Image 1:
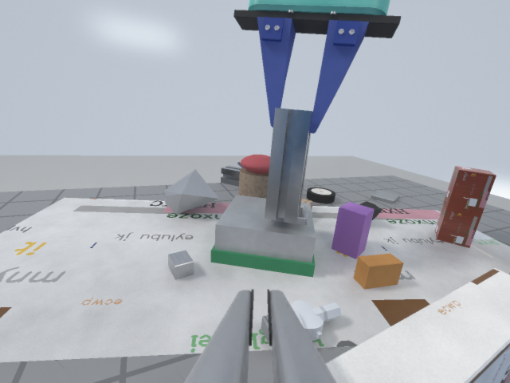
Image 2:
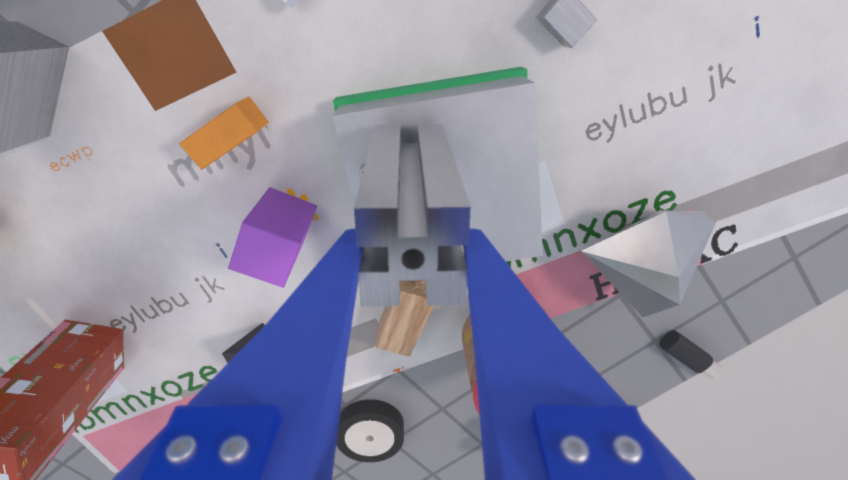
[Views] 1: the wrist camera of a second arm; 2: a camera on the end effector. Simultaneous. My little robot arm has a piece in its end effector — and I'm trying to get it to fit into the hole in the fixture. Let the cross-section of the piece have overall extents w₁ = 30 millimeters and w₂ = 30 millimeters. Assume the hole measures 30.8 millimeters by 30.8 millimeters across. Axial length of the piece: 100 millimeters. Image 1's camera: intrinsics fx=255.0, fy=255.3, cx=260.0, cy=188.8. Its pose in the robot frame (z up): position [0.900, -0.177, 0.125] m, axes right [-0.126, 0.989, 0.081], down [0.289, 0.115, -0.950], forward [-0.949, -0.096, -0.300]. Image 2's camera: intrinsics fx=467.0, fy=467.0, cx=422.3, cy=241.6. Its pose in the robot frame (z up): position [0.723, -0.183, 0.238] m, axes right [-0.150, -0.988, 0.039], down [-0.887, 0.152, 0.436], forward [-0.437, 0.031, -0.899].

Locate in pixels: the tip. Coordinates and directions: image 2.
[409, 157]
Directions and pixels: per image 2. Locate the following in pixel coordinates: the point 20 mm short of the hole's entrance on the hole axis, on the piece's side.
[404, 215]
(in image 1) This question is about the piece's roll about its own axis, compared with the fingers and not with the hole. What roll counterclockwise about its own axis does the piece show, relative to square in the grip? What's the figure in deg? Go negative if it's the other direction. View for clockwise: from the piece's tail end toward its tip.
0
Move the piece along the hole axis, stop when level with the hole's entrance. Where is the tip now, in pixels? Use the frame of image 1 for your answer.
[282, 216]
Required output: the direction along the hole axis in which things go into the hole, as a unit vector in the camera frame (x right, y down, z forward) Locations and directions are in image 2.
[-0.04, -0.44, 0.90]
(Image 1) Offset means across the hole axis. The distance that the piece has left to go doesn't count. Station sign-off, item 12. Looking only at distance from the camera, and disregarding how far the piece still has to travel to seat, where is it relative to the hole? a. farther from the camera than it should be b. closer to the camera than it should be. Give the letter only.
b
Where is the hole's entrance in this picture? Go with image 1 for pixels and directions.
[289, 209]
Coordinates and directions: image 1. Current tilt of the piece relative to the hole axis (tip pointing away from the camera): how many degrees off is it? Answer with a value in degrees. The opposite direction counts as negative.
0
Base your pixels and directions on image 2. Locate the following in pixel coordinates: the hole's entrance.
[404, 199]
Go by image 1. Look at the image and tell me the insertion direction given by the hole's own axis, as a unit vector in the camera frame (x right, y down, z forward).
[-0.08, 0.95, 0.30]
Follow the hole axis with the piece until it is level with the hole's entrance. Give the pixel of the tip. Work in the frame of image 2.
[409, 156]
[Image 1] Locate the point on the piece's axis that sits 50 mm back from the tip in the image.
[288, 166]
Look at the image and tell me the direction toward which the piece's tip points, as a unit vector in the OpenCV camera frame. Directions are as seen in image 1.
[-0.09, 0.95, 0.30]
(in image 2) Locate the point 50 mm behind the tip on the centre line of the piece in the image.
[410, 194]
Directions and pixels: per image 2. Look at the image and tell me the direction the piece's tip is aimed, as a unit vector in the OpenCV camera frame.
[-0.04, -0.44, 0.90]
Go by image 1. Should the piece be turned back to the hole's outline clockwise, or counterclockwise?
counterclockwise
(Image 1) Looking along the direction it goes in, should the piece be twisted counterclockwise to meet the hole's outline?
Yes.
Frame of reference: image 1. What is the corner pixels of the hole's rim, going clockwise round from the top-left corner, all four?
[275, 202], [303, 206], [304, 216], [273, 213]
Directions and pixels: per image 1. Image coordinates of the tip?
[282, 215]
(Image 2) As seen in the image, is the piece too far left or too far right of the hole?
Too far right
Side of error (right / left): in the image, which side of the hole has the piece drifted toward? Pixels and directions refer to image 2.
Right
